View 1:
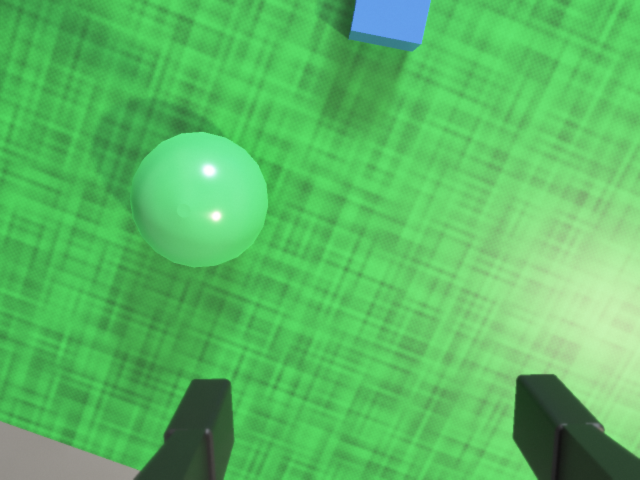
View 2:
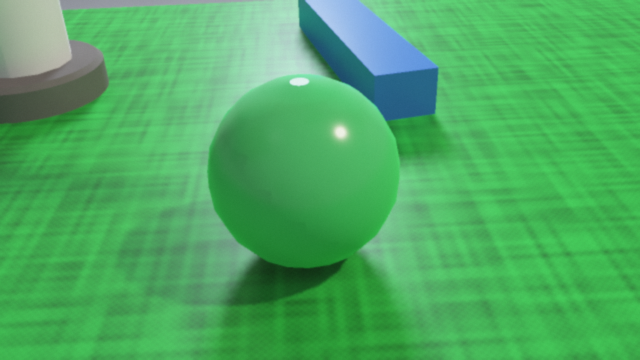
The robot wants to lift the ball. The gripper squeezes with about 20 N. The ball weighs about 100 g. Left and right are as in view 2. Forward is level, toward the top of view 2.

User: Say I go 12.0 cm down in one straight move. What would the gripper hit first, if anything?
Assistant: Nothing
